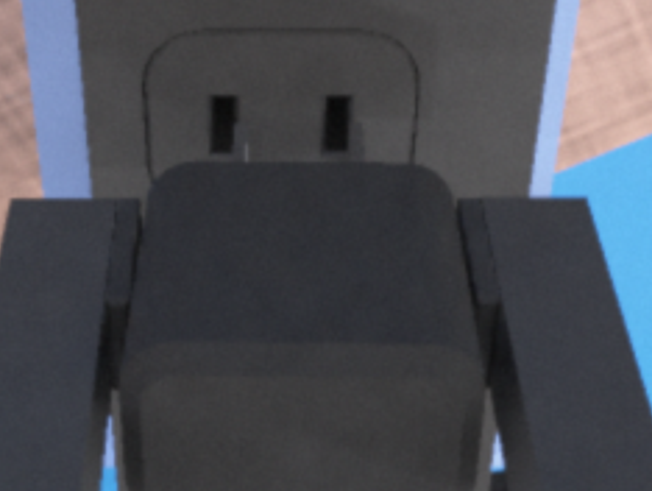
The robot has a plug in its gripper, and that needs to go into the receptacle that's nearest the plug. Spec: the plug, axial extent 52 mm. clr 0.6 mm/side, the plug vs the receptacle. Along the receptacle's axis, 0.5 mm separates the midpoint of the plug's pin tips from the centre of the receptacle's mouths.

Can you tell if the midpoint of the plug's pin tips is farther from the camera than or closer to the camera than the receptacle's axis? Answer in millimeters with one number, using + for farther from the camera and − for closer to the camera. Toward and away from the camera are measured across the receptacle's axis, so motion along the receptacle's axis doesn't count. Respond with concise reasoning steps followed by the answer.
Leading end at (298, 145), receptacle at (280, 126)
Gap along the axis ≈ 0.5 mm
Pushed straight in, it lands at (298, 143)
Its miss has a component of 17.4 px farther from the camera
Scale that way ≈ 7.48 px/mm
Offset = 17.4 / 7.48 = 2.3 mm
Final answer: 2.3
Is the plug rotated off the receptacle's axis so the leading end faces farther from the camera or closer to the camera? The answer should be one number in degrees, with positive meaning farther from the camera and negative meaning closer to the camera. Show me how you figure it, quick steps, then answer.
Leading end at (298, 145)
50 mm back along its center line: (300, 437)
If it were straight, that would be at (312, 467)
The difference has a component of 29.2 px closer to the camera
At about 8.28 px/mm, that's 29.2 / 8.28 = 3.5 mm
Its back end leans asin(3.5 / 50) = 4° that way, so its leading end points farther from the camera
Final answer: 4
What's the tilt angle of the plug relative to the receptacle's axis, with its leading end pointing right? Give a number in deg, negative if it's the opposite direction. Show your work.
Leading end at (298, 145)
50 mm back along its center line: (300, 437)
If it were straight, that would be at (312, 467)
The difference has a component of 10.4 px left
At about 11.71 px/mm, that's 10.4 / 11.71 = 0.9 mm
Its back end leans asin(0.9 / 50) = 1° that way, so its leading end points right
Final answer: 1
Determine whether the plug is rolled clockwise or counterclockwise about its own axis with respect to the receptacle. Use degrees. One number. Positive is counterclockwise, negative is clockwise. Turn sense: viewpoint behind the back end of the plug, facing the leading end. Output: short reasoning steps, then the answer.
Across its leading end, its midline runs from (235, 145) to (361, 146)
Matched to the receptacle, that would run from (235, 145) to (361, 146)
So it's rolled about 0°
Final answer: 0
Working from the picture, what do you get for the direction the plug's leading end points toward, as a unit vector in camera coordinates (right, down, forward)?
[0.02, -0.56, 0.83]
